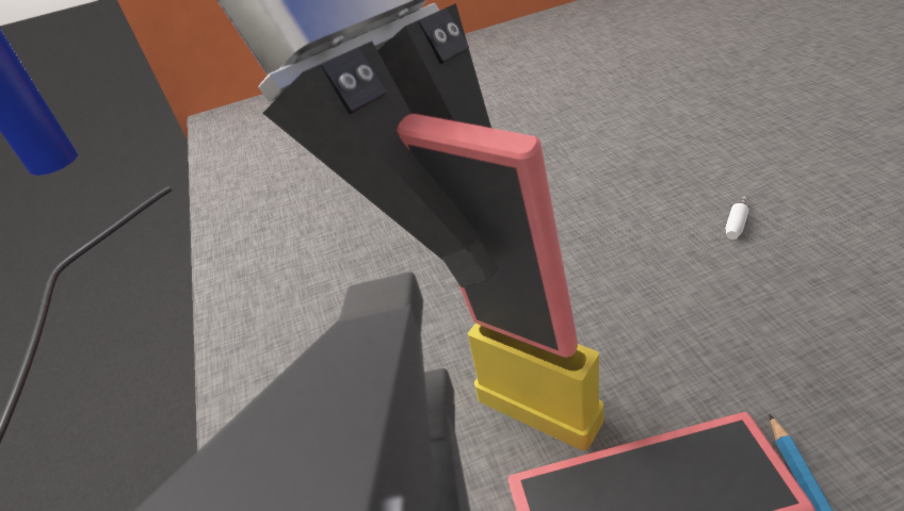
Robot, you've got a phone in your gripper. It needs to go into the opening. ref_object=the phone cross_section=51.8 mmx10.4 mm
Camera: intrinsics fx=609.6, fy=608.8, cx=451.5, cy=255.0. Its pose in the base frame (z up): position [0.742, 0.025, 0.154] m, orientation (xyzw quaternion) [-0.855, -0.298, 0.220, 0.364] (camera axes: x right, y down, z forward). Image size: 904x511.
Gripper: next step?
Tilt the phone's upper end 5.3° to the right and 8.6° away from the viewer, pivoting on its tip. Move the phone 2.7 mm to the right. Then slide it straight in.
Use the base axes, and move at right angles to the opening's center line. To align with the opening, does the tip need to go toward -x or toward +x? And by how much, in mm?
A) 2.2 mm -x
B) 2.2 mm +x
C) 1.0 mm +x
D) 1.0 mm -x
B
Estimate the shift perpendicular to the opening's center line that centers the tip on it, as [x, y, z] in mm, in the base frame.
[2.2, 1.6, 0.0]
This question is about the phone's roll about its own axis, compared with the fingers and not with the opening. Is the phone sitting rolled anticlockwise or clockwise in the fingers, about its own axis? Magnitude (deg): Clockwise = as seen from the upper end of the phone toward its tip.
Anticlockwise, 0.1°
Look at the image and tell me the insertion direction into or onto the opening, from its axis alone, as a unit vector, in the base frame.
[0.00, 0.00, -1.00]
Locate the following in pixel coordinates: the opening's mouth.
[530, 343]
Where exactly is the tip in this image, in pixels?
[523, 331]
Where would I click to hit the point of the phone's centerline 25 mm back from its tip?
[513, 299]
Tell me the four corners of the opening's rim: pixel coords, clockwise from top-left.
[488, 315], [590, 354], [578, 373], [475, 332]
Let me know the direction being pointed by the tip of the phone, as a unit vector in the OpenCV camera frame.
[0.25, 0.63, 0.73]
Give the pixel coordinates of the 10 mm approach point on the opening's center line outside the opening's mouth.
[529, 328]
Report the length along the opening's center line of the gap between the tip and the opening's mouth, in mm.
7.8 mm
